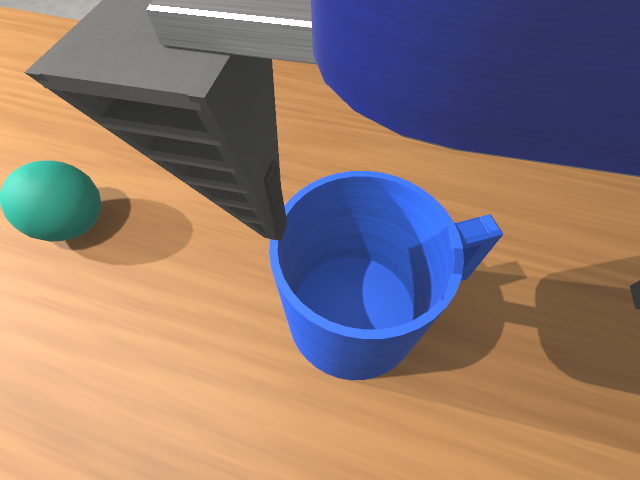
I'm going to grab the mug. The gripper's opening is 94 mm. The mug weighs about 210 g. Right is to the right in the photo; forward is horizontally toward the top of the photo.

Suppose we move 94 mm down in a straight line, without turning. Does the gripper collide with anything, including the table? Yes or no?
Yes
